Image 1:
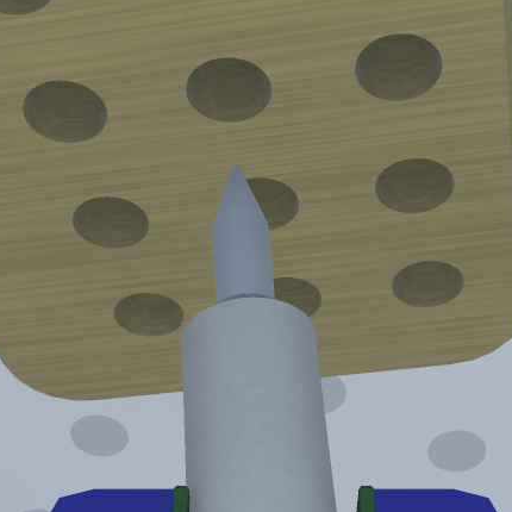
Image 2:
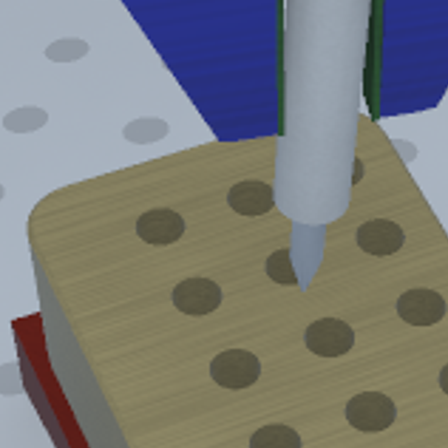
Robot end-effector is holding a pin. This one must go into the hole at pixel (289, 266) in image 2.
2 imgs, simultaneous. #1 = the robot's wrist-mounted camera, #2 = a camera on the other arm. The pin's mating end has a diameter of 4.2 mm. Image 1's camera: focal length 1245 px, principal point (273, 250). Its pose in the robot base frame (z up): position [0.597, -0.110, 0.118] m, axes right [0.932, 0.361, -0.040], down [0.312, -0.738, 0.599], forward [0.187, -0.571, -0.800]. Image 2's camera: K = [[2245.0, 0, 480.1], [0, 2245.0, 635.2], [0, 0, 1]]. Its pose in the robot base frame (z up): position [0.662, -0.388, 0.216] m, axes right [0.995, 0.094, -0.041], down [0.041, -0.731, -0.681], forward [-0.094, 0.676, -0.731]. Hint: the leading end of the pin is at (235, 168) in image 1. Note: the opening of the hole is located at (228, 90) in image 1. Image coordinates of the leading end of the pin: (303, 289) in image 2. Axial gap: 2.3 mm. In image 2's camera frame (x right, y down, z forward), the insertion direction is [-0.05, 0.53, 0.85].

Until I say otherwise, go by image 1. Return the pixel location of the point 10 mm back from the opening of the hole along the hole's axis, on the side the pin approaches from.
(225, 185)
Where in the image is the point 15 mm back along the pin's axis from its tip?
(247, 317)
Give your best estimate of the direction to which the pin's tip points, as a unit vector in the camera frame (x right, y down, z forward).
[-0.07, -0.75, 0.66]
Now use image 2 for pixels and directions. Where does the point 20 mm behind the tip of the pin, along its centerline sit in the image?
(313, 178)
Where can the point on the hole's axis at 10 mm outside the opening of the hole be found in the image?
(288, 214)
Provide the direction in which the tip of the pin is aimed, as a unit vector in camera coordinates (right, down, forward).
[-0.12, 0.55, 0.83]
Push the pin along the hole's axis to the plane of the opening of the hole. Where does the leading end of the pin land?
(303, 301)
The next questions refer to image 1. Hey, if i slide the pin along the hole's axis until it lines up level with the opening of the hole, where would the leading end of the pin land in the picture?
(236, 148)
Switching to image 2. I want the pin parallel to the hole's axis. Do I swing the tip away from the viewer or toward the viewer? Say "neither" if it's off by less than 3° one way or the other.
neither
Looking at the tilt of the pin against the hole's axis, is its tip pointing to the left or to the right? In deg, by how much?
Left, 4°
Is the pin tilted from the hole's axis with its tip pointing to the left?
Yes
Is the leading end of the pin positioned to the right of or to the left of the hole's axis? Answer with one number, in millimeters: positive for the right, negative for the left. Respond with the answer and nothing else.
1.7
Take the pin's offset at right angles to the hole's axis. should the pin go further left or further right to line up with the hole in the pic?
further left
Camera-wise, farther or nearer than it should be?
Nearer
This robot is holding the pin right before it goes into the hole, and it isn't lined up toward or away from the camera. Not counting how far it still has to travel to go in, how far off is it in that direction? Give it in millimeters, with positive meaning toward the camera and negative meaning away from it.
+5.9 mm
